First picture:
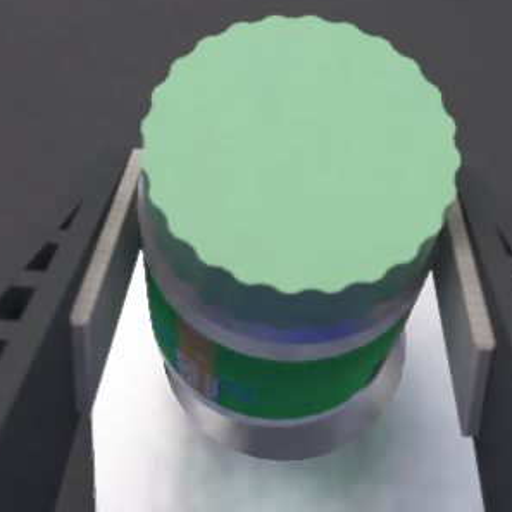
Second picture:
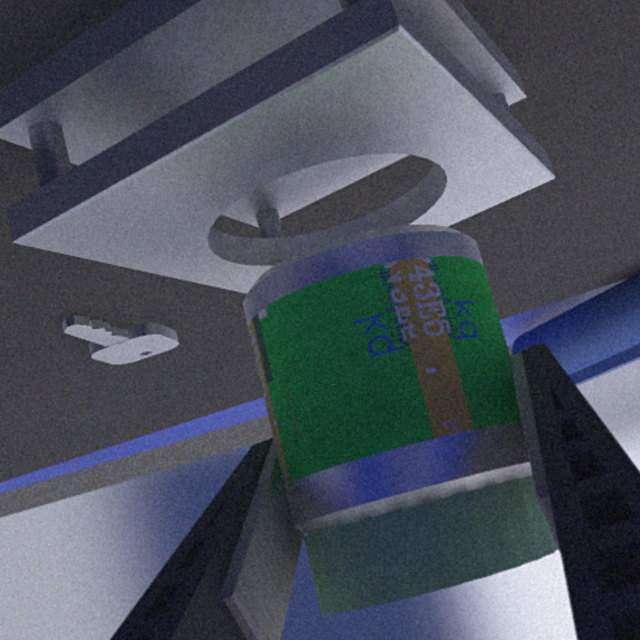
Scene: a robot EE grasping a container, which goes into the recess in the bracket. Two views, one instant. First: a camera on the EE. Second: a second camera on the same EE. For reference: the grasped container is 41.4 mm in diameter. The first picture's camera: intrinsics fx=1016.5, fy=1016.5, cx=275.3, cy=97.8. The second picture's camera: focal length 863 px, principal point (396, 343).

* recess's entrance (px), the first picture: (283, 334)
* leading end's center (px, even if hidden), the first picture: (274, 304)
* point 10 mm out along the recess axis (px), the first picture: (285, 313)
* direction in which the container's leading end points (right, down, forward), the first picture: [-0.06, 0.54, 0.84]
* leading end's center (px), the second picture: (359, 269)
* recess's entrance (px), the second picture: (329, 215)
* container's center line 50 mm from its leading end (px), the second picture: (434, 557)
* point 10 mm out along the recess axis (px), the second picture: (345, 268)
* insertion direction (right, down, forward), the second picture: [-0.28, -0.94, 0.21]
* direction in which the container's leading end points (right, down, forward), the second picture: [-0.25, -0.95, 0.20]
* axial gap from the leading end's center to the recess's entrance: 10.6 mm
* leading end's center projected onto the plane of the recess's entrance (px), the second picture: (342, 213)
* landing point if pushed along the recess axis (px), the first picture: (272, 326)
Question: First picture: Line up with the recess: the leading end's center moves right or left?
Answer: right
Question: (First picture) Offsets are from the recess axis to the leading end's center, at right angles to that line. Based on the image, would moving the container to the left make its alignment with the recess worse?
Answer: Yes
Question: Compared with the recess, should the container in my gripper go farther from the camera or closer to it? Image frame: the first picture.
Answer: It should go closer to the camera.
